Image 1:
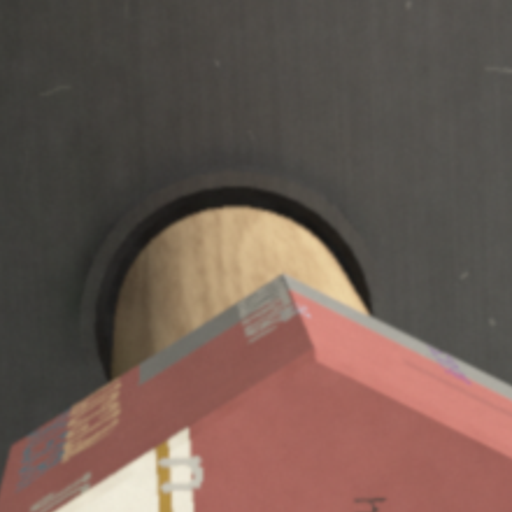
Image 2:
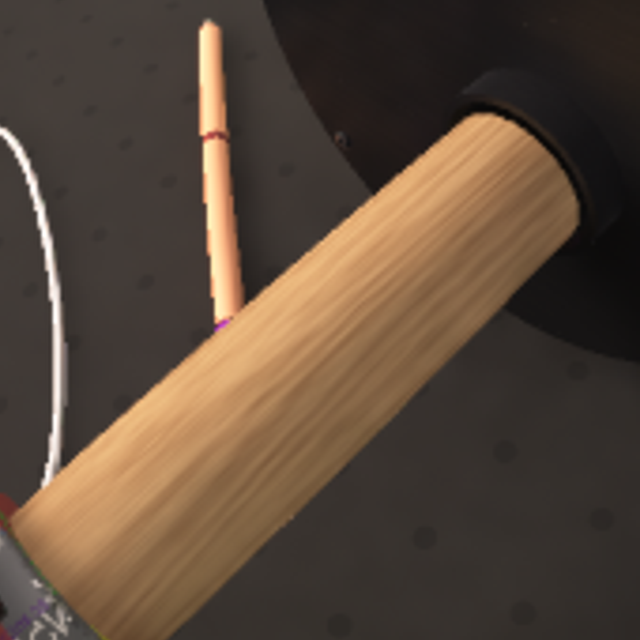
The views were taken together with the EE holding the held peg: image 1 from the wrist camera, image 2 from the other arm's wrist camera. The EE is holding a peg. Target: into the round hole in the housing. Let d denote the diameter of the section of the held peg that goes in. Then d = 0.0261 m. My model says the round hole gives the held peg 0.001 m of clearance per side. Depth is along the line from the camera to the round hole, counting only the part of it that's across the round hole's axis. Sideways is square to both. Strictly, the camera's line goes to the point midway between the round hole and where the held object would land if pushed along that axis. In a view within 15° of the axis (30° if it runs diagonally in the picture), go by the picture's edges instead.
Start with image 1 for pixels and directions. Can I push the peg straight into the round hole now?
Yes. It's lined up and straight, so push it straight in.
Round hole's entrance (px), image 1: [233, 324]
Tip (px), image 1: [234, 326]
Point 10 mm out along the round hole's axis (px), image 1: [237, 340]
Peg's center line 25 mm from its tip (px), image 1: [245, 372]
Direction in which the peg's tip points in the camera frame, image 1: [0.06, -0.14, 0.99]
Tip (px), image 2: [515, 179]
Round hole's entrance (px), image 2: [515, 178]
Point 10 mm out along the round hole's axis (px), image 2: [476, 214]
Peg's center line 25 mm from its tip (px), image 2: [413, 274]
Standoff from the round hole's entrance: 0.2 mm
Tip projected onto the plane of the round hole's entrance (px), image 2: [516, 178]
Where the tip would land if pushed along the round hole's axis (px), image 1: [234, 326]
